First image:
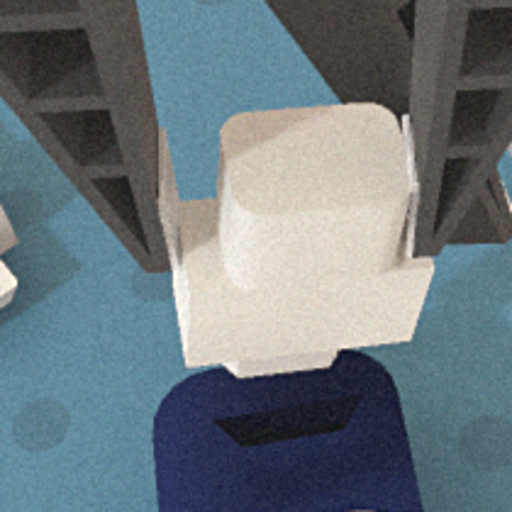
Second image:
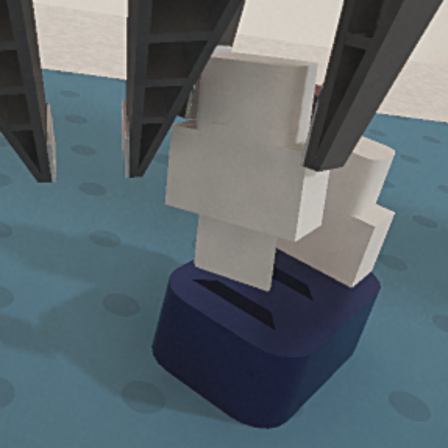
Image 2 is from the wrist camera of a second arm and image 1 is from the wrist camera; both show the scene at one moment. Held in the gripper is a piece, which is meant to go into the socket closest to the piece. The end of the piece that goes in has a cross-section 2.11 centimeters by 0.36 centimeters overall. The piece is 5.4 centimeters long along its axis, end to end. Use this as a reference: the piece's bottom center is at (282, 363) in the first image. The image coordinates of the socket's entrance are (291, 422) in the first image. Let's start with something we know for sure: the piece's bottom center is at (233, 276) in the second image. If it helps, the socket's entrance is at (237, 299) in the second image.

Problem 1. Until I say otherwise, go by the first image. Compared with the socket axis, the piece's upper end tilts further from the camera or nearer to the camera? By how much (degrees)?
Nearer, 3°
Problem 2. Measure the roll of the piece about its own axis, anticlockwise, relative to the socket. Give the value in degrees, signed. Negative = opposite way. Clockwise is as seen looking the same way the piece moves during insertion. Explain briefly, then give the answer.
Across its bottom, its midline runs from (224, 370) to (338, 356)
Matched to the socket, that would run from (224, 367) to (339, 358)
So it's rolled about 3° anticlockwise
Answer: +3
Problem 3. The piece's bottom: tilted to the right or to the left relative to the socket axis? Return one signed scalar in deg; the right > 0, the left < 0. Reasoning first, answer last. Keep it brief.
Bottom at (282, 363)
50 mm back along its center line: (314, 175)
If it were straight, that would be at (240, 171)
The difference has a component of 71.2 px to the right
At about 7.62 px/mm, that's 71.2 / 7.62 = 9.3 mm
Its upper end leans asin(9.3 / 50) = 11° that way, so its bottom points to the left
Answer: -11
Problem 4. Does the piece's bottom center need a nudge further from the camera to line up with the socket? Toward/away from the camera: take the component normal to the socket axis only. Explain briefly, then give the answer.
The first image: bottom at (282, 363), socket at (291, 422)
The second image: bottom at (233, 276), socket at (237, 299)
Let g be the gap along the axis, d the offset away from the first image's camera, and s the offset to the right in the first image
s ≈ 0.7 mm
In the first image it looks 9.8 mm out along the axis: 0.47 g + 0.88 d = 9.8
In the second image it looks 5.1 mm out along the axis: 0.85 g - 0.5 d + 0.18 s = 5.1
Solving: g = 9.4 mm, d = 6.1 mm
Answer: No
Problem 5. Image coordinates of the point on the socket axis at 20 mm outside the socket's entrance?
(277, 362)
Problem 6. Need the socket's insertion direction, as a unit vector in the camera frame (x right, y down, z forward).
[0.07, 0.58, 0.81]
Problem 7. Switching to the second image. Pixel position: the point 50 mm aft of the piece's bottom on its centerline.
(257, 76)
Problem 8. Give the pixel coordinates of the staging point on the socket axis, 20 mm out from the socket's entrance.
(258, 234)
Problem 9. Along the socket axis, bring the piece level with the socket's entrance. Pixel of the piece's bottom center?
(224, 307)
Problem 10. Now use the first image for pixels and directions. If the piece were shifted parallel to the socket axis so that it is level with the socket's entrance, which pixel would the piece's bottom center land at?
(288, 391)
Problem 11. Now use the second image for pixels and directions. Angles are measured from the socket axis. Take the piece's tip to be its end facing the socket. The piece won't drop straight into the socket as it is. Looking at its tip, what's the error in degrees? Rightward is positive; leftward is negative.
+9°
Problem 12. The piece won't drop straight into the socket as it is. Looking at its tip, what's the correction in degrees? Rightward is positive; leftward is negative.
-9°
